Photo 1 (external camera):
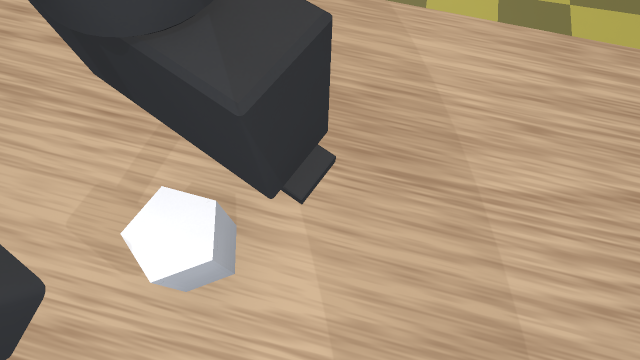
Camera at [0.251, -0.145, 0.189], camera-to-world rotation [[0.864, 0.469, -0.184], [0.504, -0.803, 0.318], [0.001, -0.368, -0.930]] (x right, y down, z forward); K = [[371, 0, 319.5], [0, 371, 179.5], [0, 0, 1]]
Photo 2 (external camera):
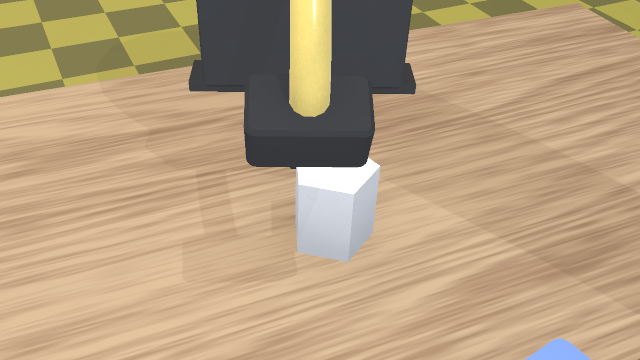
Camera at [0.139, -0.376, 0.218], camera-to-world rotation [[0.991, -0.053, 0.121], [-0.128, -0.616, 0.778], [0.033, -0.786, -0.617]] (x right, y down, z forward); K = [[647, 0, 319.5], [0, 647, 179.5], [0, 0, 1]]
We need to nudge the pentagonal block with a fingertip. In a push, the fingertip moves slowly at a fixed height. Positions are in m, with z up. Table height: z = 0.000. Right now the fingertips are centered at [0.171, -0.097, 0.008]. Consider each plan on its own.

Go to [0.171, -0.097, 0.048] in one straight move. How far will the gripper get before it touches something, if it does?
All the way

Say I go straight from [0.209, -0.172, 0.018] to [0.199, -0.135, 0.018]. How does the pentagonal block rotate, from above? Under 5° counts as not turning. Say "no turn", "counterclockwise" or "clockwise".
counterclockwise

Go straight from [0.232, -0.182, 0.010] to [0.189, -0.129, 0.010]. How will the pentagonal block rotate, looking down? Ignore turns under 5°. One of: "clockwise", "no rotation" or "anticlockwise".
anticlockwise
